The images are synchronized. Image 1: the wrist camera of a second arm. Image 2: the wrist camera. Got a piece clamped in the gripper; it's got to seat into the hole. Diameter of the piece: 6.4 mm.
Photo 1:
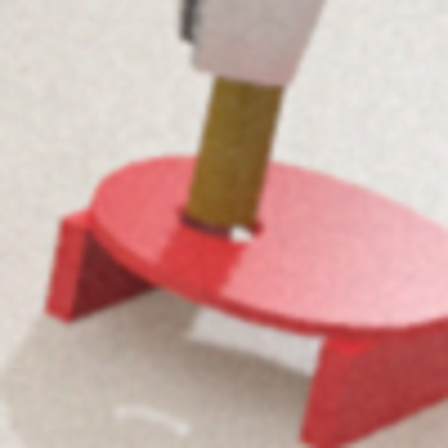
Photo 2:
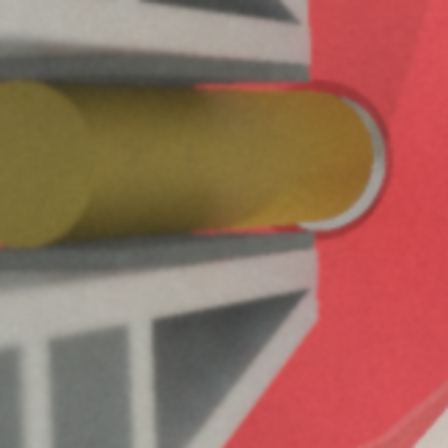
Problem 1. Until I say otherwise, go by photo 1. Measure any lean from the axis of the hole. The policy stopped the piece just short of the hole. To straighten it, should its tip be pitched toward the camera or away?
Its tip should be pitched away from the camera.
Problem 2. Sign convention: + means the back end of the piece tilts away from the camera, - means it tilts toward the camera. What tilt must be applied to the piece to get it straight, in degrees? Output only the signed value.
-7
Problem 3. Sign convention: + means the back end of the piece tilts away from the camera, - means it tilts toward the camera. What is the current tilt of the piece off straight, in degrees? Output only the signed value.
+7
